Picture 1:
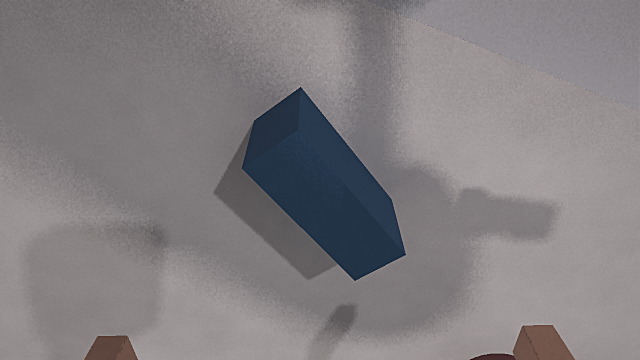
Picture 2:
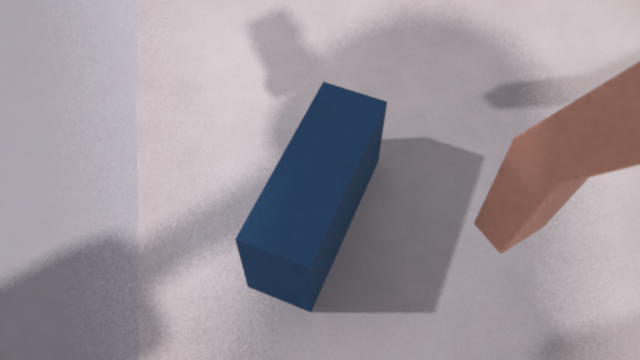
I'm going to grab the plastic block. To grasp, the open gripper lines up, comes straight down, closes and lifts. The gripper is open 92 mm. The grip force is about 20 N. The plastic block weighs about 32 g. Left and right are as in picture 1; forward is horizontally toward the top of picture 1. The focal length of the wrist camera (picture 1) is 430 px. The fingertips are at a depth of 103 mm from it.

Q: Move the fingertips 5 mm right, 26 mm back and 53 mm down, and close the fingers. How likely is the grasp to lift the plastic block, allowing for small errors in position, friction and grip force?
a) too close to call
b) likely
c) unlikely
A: c

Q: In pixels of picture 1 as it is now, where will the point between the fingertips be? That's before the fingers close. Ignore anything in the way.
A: (335, 263)

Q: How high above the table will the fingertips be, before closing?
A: 17 mm
